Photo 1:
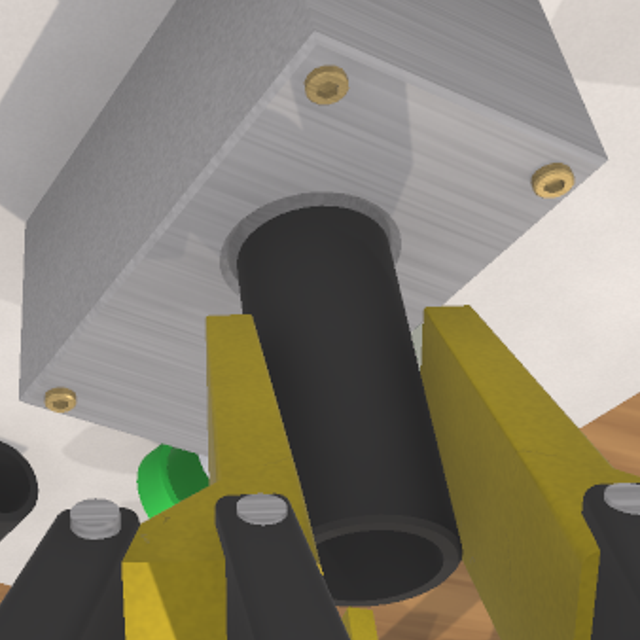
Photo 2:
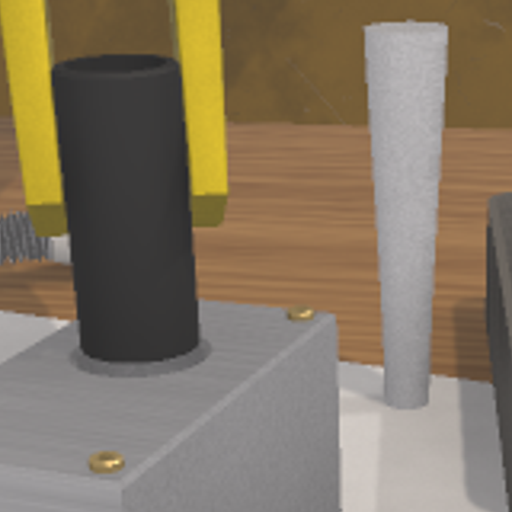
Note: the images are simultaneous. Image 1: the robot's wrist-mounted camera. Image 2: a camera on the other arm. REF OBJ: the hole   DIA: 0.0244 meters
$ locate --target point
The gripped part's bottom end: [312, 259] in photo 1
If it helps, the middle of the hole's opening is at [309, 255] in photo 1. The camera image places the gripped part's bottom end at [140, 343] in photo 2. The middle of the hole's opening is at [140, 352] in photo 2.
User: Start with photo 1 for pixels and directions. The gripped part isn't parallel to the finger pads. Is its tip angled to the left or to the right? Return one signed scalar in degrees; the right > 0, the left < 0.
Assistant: 0
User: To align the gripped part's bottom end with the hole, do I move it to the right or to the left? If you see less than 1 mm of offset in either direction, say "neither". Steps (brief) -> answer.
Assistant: Tip at [312, 259], hole at [309, 255]
Gap along the axis ≈ 1.5 mm
Pushed straight in, it lands at [311, 251]
Its miss has a component of 2.3 px to the right
Scale that way ≈ 6.83 px/mm
Offset = 2.3 / 6.83 = 0.3 mm
=> neither
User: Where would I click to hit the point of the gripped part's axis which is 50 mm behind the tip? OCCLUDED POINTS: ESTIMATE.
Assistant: [367, 563]
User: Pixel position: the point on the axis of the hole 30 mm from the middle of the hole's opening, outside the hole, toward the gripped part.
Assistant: [339, 421]
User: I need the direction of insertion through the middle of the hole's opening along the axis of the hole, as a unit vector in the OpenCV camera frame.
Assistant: [0.02, -0.75, 0.67]
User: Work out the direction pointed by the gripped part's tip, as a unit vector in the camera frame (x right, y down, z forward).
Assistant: [0.02, -0.75, 0.67]
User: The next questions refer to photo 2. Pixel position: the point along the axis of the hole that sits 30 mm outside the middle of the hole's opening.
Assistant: [126, 192]
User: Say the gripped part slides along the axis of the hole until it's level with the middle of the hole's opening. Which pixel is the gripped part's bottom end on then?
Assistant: [141, 350]
